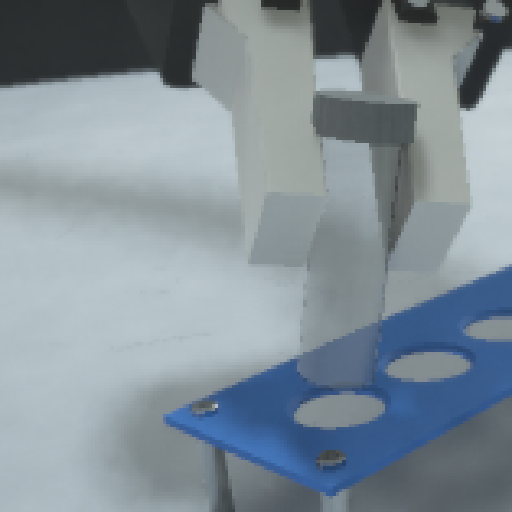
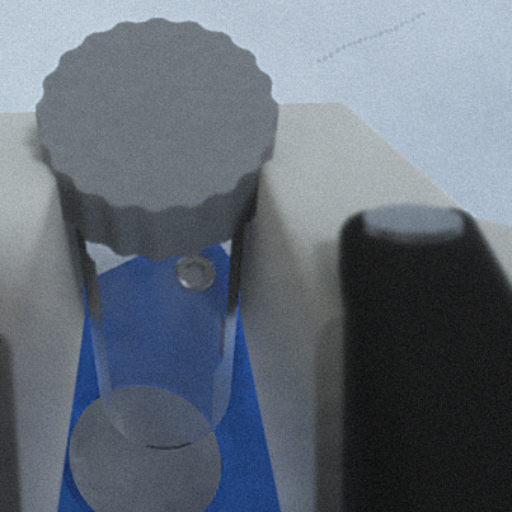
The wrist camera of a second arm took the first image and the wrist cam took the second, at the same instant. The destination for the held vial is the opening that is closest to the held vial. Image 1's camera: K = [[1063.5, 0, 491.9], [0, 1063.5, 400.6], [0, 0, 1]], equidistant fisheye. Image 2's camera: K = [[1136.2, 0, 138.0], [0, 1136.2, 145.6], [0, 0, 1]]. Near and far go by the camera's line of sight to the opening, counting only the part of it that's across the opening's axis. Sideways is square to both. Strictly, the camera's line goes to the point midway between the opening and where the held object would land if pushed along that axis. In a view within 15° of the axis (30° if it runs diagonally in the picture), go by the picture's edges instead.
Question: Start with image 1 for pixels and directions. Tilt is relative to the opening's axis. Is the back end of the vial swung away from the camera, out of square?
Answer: Yes
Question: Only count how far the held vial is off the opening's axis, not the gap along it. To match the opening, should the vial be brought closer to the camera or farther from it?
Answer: Farther
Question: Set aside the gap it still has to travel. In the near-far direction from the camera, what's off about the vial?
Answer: It's too near the camera.
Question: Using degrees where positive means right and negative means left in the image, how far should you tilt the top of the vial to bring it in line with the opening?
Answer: -11°
